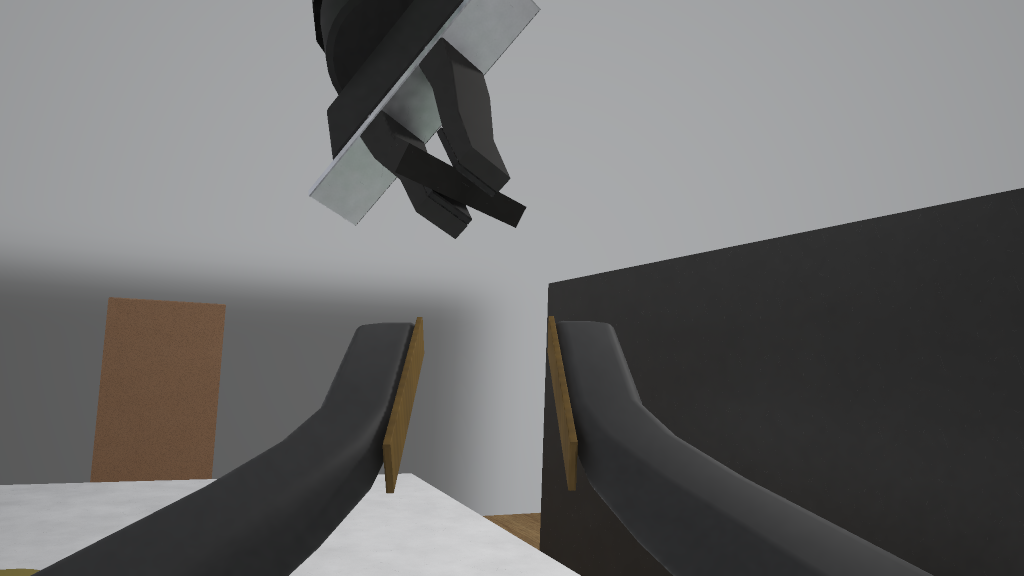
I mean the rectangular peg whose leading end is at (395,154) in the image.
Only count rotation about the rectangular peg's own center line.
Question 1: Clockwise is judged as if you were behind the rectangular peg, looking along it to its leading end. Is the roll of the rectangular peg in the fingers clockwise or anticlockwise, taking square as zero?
Clockwise
